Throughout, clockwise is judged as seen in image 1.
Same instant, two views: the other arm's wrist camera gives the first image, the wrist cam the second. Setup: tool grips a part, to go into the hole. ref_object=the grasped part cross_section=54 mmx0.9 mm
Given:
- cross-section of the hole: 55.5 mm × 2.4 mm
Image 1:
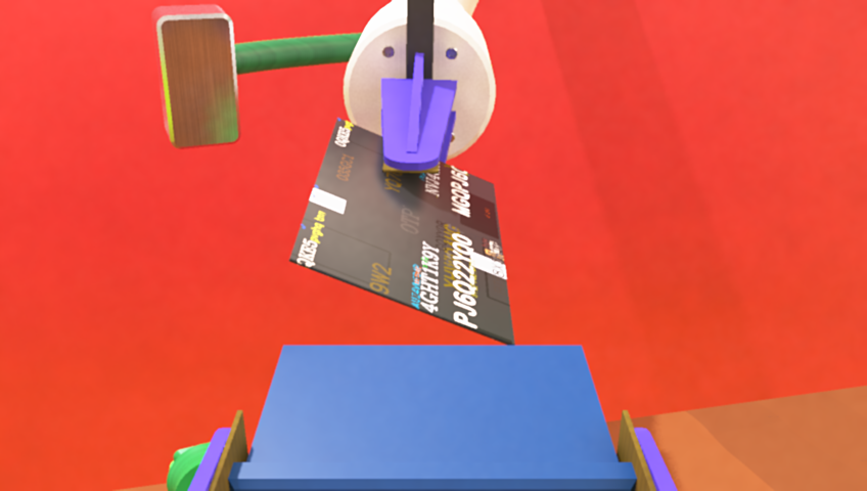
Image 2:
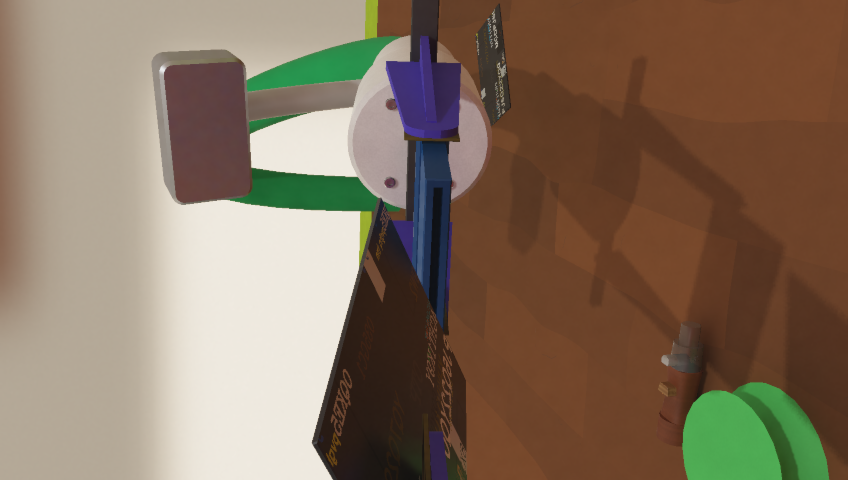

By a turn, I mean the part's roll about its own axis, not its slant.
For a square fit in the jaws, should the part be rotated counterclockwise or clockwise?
Counterclockwise
